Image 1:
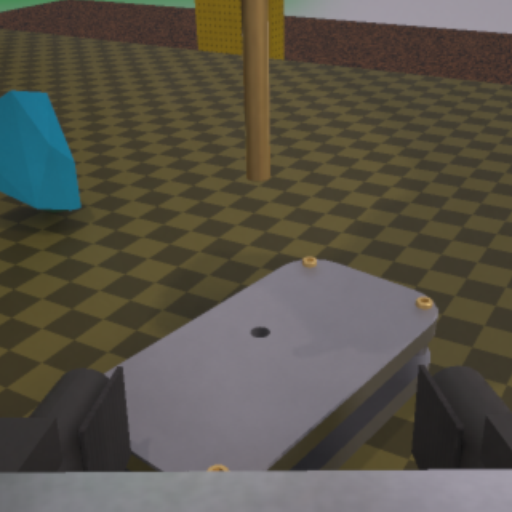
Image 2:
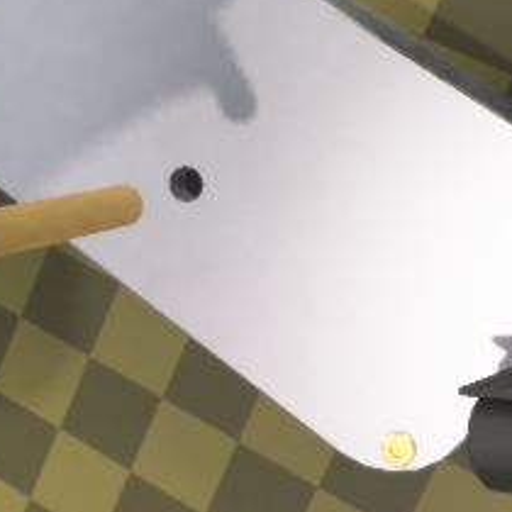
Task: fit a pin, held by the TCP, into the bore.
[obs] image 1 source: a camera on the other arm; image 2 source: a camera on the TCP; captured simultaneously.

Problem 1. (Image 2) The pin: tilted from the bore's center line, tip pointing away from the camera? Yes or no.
no
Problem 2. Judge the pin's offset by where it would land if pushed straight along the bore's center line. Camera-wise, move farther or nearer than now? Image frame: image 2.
Farther
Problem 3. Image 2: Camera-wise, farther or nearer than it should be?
Nearer
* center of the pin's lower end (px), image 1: (258, 179)
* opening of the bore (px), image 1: (260, 332)
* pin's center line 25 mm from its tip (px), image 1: (255, 27)
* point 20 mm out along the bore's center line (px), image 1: (257, 254)
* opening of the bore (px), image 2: (185, 184)
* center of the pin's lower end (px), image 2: (125, 204)
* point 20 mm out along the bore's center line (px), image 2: (127, 198)
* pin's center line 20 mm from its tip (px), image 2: (25, 226)
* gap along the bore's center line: 39.5 mm
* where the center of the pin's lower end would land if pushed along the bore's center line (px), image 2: (244, 174)
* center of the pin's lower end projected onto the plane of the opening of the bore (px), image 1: (263, 351)
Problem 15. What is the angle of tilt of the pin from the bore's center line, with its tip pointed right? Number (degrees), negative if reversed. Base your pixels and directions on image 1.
0
